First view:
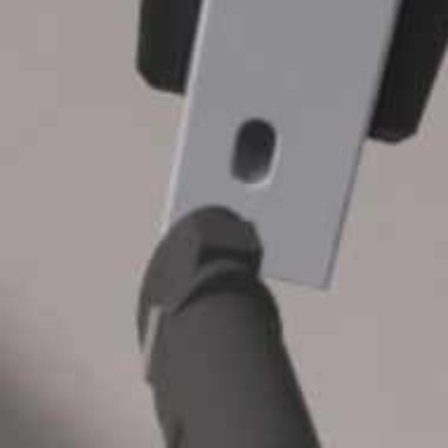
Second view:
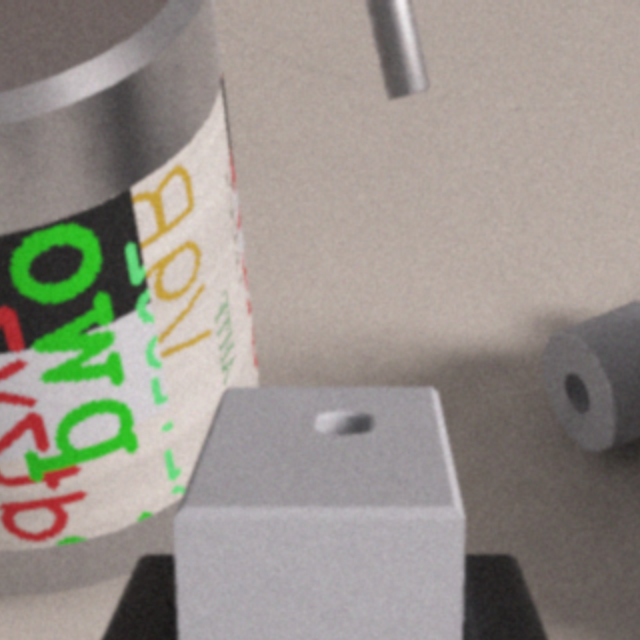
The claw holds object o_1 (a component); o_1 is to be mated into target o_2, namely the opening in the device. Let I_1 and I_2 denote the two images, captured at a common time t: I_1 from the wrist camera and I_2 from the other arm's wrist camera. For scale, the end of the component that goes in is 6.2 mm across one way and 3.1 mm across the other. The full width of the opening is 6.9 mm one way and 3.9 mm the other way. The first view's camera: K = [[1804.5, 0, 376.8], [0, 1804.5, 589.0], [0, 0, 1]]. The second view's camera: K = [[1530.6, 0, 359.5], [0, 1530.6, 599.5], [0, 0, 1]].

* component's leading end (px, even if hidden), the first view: (184, 254)
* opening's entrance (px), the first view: (254, 153)
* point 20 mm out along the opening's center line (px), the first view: (239, 243)
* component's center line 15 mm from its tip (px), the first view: (210, 340)
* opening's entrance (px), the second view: (345, 422)
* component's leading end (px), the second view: (408, 93)
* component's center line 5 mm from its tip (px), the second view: (392, 19)
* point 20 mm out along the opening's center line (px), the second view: (344, 146)
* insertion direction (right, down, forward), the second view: [0.00, 0.94, 0.34]
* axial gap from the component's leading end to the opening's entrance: 0.0236 m
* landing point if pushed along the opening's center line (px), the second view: (405, 421)
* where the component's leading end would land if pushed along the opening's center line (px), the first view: (208, 146)
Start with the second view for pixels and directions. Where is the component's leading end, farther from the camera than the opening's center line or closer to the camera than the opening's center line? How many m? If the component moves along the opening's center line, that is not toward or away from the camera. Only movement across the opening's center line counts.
0.0005 m farther
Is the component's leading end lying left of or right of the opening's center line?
right
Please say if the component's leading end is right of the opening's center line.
yes
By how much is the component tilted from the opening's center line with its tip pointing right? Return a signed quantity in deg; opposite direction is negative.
+14
